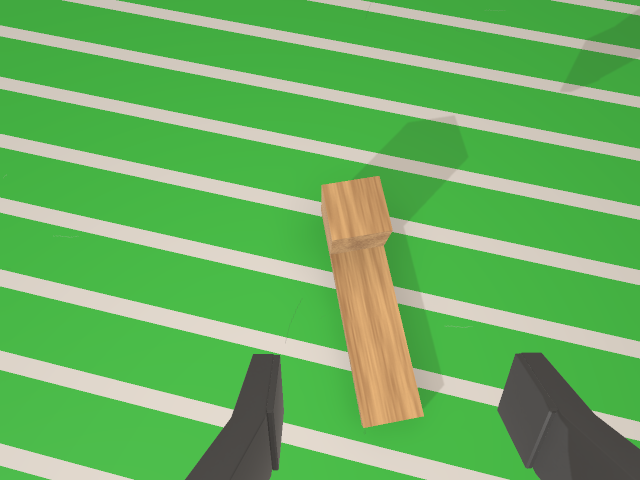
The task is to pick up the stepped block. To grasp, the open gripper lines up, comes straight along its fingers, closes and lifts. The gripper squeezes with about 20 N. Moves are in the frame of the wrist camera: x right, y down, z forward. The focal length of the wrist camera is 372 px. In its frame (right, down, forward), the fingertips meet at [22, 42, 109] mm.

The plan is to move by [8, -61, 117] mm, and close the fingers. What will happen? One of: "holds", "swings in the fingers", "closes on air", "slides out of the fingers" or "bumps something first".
holds

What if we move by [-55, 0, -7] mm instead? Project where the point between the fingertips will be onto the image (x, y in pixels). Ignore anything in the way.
[196, 393]

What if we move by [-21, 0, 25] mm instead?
[321, 355]

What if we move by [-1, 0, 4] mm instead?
[388, 377]

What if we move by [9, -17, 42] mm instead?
[395, 302]

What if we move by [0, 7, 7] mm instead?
[389, 396]
